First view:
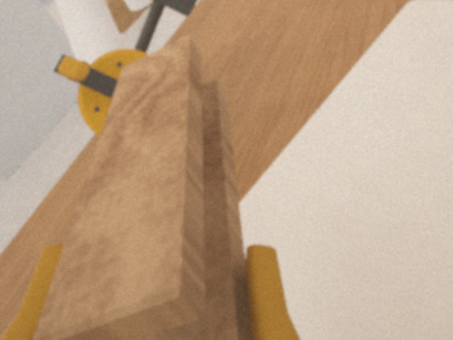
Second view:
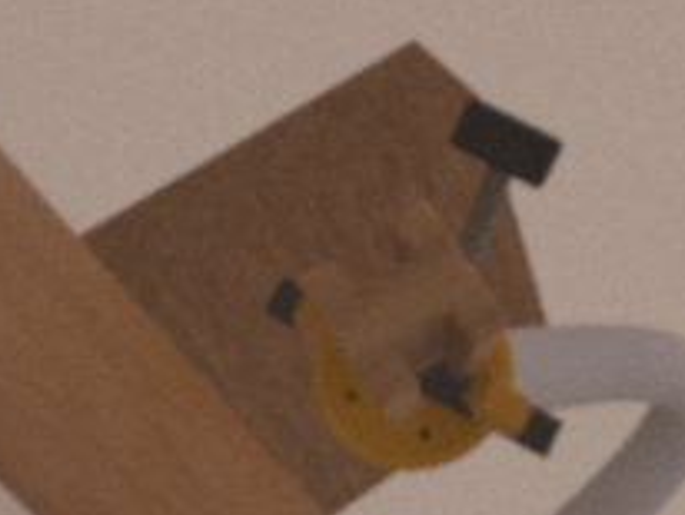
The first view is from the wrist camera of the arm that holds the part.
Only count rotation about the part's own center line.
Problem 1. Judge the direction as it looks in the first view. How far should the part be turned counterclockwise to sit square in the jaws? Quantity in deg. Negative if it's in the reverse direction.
-28
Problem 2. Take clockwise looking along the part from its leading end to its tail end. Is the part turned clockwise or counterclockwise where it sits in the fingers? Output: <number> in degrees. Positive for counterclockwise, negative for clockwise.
-28
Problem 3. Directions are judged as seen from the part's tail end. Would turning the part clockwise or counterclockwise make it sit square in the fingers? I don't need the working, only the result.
Clockwise
